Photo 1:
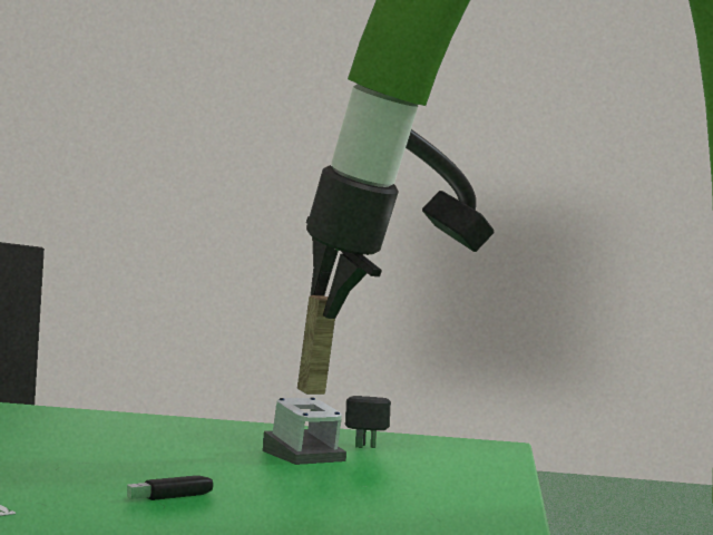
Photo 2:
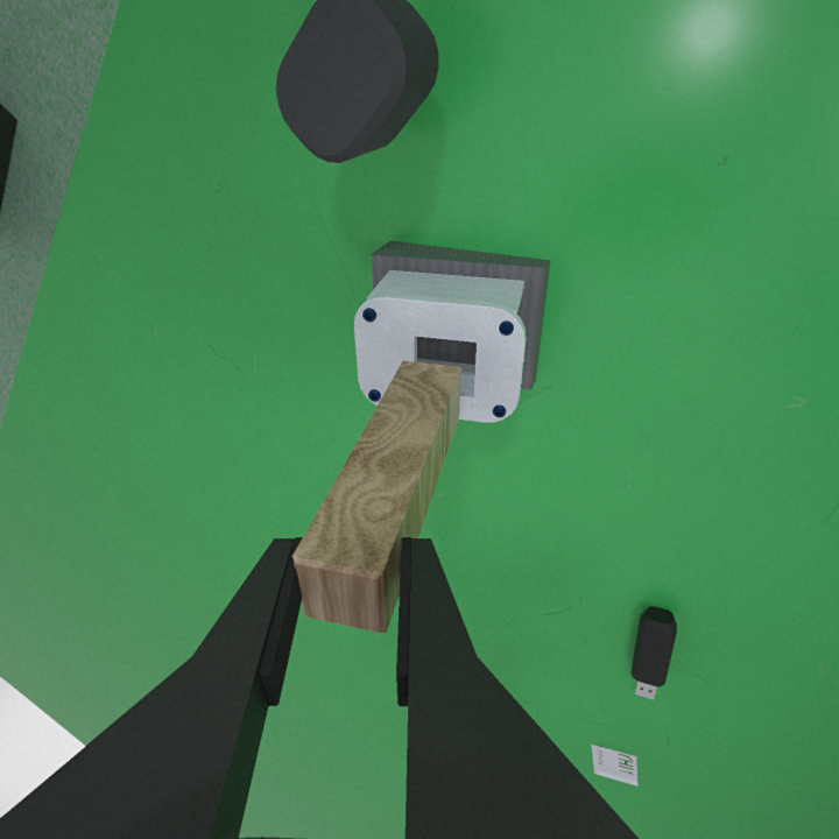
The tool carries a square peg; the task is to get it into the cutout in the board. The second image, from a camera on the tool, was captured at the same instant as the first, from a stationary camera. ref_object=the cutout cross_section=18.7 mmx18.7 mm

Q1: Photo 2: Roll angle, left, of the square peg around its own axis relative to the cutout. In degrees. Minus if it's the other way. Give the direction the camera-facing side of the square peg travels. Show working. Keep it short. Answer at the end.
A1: Across its tip, its midline runs from (407, 384) to (457, 390)
Matched to the cutout, that would run from (407, 384) to (457, 390)
So it's rolled about 0°
Answer: 0

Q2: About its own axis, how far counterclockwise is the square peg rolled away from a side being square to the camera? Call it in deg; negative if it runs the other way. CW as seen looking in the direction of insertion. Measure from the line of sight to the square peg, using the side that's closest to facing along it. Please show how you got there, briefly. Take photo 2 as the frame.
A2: Across its tip, its midline runs from (407, 384) to (457, 390)
Square to the camera, that would run from (408, 377) to (455, 398)
So it's rolled about 20° counterclockwise
Answer: 20

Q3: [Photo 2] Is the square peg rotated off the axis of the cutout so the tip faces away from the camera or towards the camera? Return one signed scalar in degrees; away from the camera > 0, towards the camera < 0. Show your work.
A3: If it were straight, the square peg would be seen about 33° from end-on
It's seen about 33° from end-on
Its rear end leans 33 - 33 = 0°
Answer: 0

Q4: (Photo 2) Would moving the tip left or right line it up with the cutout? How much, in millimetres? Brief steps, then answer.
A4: Tip at (432, 387), cutout at (444, 367)
Gap along the axis ≈ 12.5 mm
Pushed straight in, it lands at (441, 366)
Its miss has a component of 3.0 px left
Scale that way ≈ 3.32 px/mm
Offset = 3.0 / 3.32 = 0.9 mm
Answer: 0.9 mm right
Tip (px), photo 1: (310, 392)
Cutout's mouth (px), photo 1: (309, 407)
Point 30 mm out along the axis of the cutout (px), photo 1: (314, 370)
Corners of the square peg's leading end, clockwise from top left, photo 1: (298, 389), (314, 389), (323, 394), (307, 394)
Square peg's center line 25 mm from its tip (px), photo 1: (315, 360)
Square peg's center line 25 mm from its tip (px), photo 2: (409, 438)
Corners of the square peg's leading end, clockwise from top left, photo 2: (406, 362), (458, 367), (457, 412), (407, 406)
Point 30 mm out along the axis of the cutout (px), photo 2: (420, 422)
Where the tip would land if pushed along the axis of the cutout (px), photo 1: (308, 407)

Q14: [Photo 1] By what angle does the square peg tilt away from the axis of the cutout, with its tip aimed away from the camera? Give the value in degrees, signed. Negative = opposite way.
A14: 0
